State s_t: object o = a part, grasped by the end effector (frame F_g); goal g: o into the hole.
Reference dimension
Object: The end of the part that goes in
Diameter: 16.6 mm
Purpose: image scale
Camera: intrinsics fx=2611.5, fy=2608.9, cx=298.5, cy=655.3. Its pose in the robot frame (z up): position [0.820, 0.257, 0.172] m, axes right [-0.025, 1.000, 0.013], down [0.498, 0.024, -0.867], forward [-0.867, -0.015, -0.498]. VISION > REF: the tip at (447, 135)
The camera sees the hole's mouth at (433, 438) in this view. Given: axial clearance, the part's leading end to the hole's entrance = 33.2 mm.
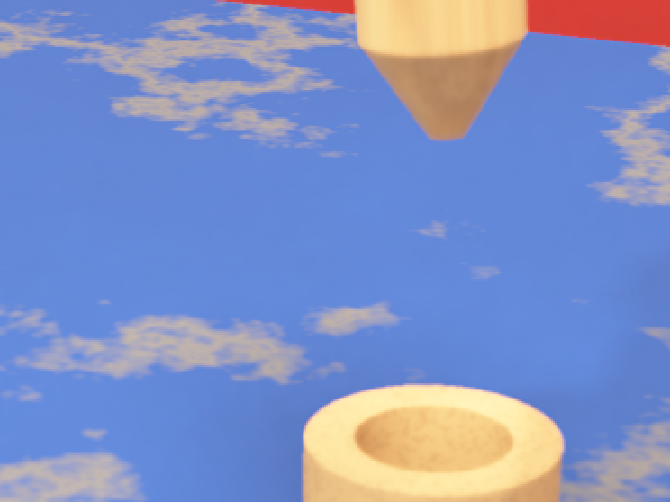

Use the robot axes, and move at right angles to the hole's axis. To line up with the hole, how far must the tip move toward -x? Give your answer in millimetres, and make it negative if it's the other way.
0.0
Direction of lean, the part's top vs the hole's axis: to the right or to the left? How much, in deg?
Left, 5°
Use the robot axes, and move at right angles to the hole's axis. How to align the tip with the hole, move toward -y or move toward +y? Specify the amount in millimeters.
-y, 0.1 mm
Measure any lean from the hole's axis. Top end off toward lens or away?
away
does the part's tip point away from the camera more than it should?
no
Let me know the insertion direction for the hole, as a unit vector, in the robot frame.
[0.00, 0.00, -1.00]
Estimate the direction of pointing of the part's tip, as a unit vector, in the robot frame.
[0.06, 0.09, -0.99]
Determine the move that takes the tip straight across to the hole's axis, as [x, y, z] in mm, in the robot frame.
[0.0, -0.1, 0.0]
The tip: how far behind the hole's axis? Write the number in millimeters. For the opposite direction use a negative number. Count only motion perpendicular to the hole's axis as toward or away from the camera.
0.0
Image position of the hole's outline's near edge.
(432, 473)
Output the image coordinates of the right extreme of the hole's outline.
(513, 441)
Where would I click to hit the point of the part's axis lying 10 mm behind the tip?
(442, 34)
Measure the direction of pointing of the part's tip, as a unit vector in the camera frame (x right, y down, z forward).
[0.07, 0.90, 0.44]
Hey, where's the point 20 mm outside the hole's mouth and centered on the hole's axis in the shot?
(441, 260)
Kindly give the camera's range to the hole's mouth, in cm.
27.7 cm
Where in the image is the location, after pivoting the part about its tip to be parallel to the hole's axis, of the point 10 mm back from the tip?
(451, 36)
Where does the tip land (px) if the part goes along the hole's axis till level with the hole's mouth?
(434, 438)
